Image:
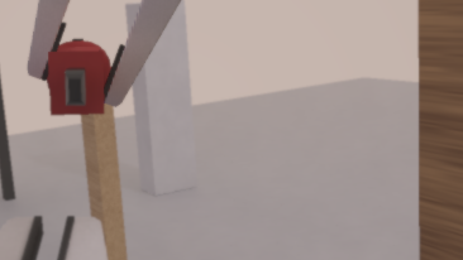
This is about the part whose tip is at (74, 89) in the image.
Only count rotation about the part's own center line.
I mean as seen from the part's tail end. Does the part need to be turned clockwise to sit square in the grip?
No

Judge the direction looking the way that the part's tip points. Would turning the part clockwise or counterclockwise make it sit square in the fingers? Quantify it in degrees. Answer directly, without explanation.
Counterclockwise, 22°

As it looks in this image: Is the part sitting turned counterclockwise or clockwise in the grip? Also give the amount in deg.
Counterclockwise, 22°

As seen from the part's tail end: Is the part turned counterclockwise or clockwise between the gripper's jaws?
Clockwise
